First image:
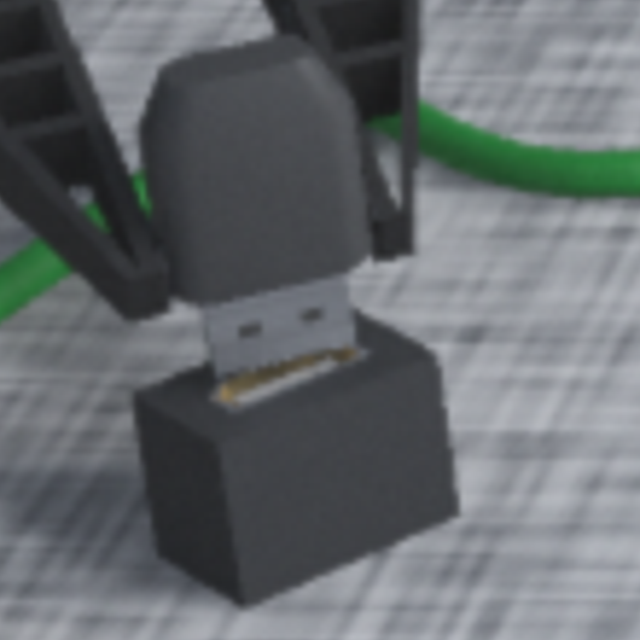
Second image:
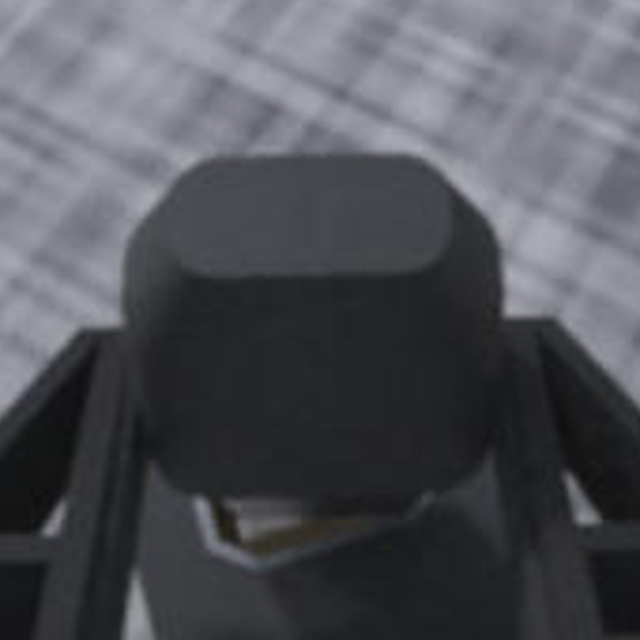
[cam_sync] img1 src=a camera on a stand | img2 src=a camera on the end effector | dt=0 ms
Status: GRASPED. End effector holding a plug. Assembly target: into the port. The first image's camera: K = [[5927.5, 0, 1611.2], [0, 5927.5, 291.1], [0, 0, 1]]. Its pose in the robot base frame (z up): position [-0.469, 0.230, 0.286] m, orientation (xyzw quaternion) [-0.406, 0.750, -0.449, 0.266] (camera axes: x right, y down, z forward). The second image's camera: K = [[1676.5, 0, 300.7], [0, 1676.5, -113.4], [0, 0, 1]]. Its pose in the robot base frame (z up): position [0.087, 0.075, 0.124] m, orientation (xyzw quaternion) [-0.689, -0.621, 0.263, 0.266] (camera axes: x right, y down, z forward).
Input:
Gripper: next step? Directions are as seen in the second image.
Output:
Turn the plug 17 deg counterclockwise, as seen from its top. Then guide it straight in.
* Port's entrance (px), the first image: (284, 372)
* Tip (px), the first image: (280, 352)
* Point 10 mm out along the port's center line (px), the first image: (270, 281)
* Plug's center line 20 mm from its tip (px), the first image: (252, 168)
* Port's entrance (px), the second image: (323, 498)
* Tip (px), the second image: (323, 486)
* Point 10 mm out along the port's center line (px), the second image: (319, 426)
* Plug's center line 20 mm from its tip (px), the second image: (315, 328)
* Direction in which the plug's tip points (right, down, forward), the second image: [0.03, 0.69, 0.72]
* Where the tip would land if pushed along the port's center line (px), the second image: (324, 500)
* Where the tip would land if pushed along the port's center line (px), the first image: (283, 372)
